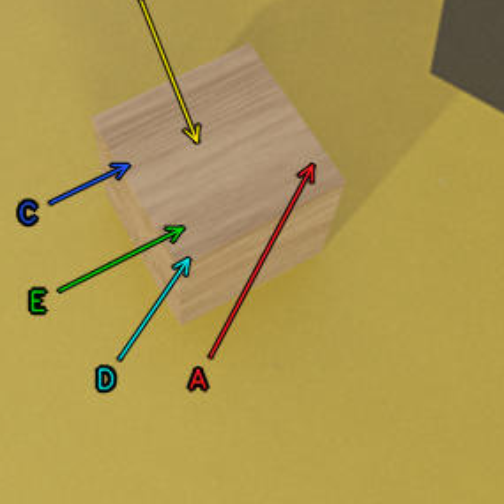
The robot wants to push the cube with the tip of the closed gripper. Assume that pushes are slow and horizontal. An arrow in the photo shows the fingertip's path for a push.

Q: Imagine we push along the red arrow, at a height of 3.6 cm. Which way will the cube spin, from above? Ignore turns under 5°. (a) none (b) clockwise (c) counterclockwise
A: c
